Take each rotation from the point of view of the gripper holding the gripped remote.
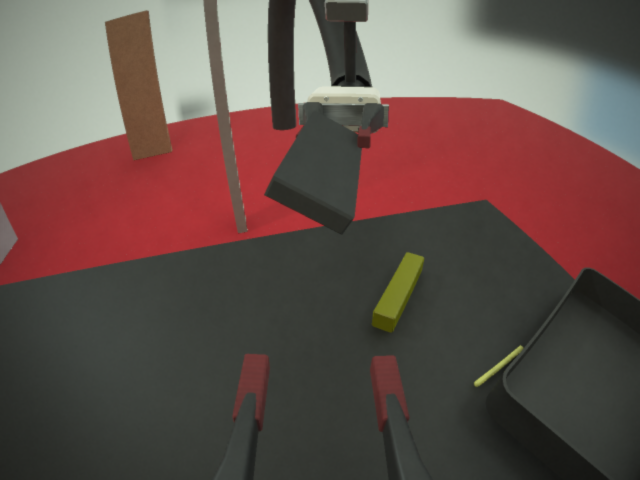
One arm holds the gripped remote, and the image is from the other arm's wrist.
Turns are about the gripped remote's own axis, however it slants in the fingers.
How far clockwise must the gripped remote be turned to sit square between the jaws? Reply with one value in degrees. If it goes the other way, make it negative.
29
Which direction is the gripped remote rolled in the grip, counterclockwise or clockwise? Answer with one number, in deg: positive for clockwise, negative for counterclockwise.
-29
